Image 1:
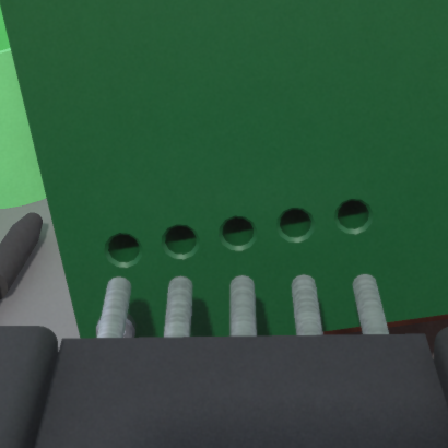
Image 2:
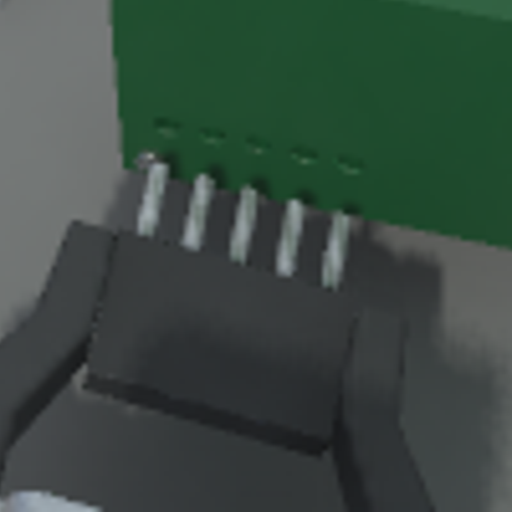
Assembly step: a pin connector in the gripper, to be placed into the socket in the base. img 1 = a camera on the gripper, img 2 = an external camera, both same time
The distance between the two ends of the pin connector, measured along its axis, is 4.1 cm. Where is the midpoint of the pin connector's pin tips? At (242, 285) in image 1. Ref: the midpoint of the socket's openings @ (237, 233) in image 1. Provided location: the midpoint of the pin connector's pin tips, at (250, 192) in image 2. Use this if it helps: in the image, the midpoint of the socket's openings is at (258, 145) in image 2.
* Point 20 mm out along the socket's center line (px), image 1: (236, 316)
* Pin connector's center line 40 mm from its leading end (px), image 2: (205, 409)
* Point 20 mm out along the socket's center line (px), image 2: (235, 244)
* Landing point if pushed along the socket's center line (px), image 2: (258, 156)
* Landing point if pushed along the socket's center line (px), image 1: (242, 257)
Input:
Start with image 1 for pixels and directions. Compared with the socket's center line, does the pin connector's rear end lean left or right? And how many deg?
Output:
Right, 1°
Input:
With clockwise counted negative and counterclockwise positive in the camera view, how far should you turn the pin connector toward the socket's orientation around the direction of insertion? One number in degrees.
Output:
+9°
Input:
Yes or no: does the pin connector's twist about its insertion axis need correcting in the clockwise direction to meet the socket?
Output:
No
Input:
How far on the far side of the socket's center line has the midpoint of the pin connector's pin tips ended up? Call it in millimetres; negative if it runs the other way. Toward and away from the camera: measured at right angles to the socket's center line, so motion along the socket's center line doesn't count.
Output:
3.7
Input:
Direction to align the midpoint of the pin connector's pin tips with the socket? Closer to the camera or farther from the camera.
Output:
Closer
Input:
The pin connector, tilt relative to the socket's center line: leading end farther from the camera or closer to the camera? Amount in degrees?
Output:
Closer, 6°
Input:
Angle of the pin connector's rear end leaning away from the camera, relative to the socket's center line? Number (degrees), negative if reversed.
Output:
6
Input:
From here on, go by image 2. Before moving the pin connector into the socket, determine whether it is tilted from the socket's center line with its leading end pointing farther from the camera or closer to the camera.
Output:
Closer
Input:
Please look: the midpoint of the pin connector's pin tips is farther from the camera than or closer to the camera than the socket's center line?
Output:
Farther
